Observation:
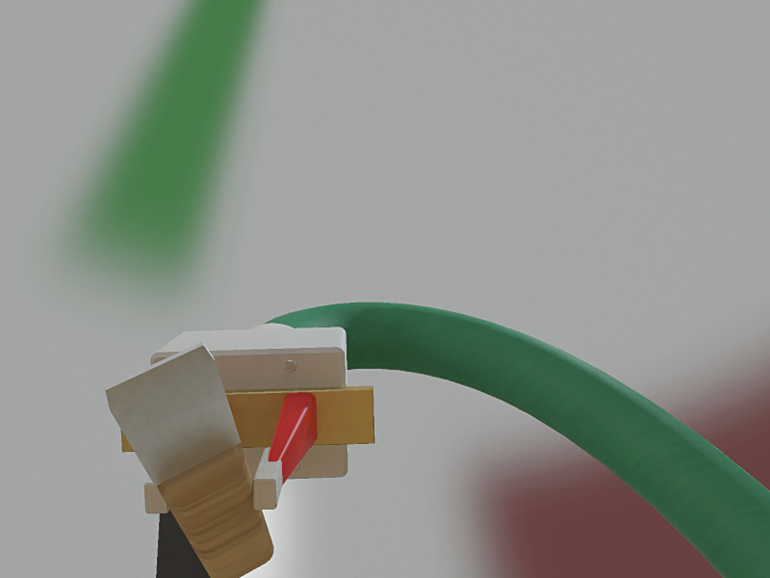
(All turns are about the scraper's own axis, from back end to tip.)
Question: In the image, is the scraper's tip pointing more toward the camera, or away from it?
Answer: Toward
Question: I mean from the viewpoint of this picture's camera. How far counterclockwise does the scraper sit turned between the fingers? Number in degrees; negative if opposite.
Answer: 28
